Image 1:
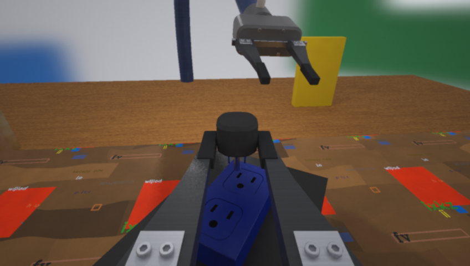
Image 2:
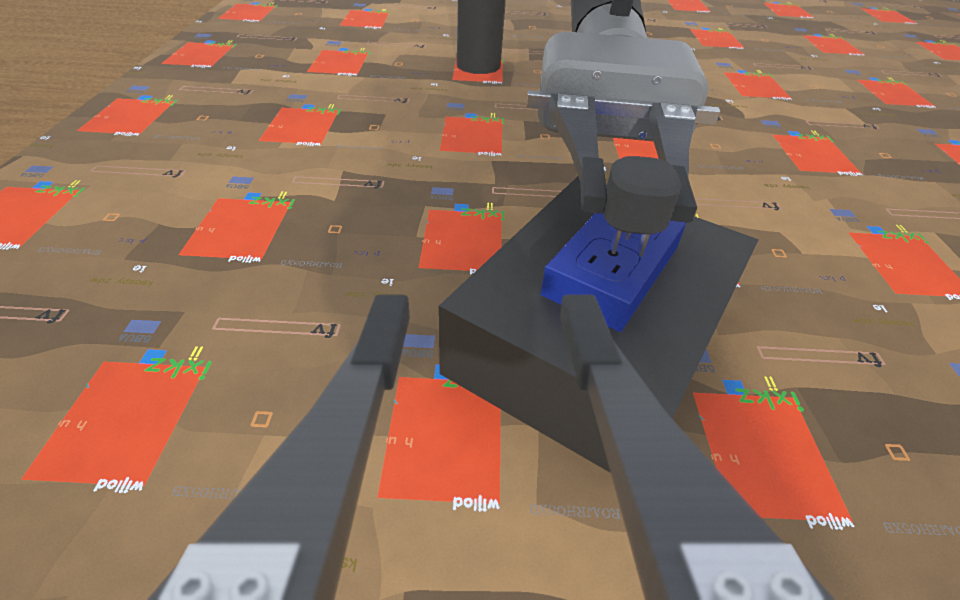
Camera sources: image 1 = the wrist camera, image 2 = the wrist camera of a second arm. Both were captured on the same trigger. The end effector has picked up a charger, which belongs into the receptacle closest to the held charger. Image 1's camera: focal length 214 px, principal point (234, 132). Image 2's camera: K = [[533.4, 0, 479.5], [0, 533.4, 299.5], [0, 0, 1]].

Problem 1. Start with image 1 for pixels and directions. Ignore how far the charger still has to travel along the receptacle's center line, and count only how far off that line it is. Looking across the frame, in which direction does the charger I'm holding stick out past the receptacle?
To the left.

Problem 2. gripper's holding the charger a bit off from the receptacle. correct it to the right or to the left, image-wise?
to the right

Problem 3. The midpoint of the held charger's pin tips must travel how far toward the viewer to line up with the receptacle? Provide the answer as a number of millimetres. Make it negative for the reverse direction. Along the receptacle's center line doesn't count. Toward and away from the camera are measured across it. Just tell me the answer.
4.1

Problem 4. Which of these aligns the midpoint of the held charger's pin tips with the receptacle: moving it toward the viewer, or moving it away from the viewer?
Toward

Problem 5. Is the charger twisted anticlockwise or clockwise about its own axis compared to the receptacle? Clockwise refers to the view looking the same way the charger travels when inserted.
Anticlockwise

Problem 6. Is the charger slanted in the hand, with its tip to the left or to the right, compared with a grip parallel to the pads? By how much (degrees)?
0 deg
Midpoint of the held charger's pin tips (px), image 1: (236, 165)
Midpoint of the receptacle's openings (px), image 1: (243, 181)
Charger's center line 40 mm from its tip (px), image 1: (237, 118)
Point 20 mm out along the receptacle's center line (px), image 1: (244, 160)
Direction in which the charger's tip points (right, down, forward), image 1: [0.00, 0.89, 0.47]
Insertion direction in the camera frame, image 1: [0.00, 0.88, 0.47]
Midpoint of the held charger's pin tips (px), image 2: (625, 245)
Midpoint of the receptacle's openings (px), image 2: (608, 258)
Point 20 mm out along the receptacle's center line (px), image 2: (617, 226)
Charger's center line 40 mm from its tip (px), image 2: (646, 171)
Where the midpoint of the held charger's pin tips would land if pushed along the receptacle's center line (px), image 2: (619, 265)
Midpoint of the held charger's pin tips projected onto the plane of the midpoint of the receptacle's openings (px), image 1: (236, 177)

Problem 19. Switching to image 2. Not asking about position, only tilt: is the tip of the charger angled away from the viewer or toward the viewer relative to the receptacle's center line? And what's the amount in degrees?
0 deg

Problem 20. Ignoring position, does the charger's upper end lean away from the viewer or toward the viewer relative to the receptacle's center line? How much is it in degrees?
0 deg

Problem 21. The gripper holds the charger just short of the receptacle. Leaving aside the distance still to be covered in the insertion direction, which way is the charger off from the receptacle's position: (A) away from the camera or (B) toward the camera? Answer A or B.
B

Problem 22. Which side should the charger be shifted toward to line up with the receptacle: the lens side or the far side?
the far side

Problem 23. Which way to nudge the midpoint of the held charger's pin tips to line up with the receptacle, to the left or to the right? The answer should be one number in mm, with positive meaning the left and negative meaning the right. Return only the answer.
6.2

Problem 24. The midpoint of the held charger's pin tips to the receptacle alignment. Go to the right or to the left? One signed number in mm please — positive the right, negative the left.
-6.2
